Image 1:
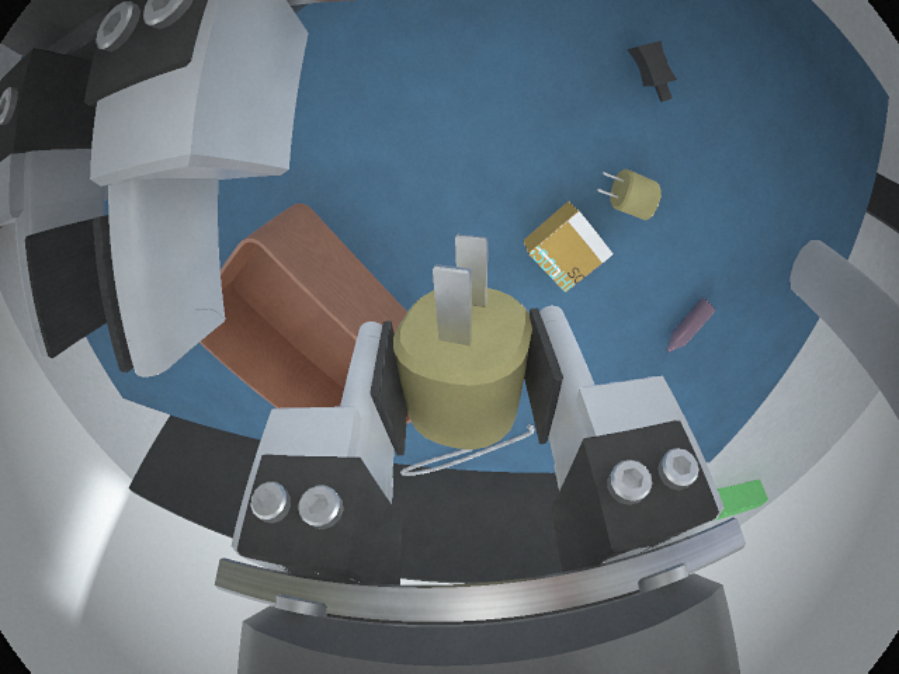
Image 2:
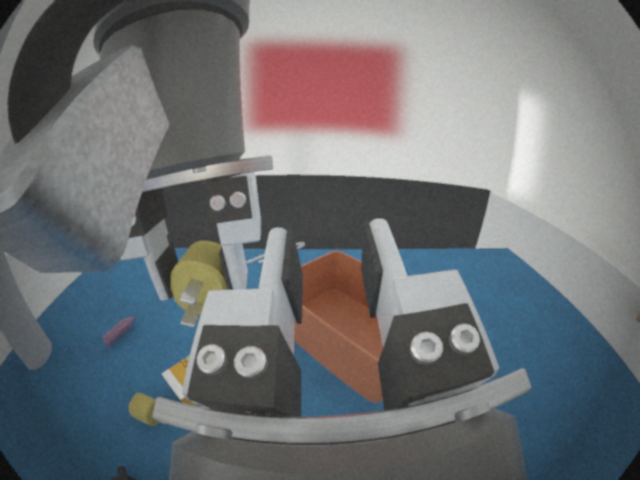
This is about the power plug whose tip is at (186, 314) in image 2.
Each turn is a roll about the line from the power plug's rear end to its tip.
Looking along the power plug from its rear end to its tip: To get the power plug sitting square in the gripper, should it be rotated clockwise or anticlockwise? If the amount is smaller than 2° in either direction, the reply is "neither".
Clockwise

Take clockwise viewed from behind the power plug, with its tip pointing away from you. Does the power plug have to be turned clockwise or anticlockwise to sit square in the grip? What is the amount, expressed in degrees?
Clockwise, 20°
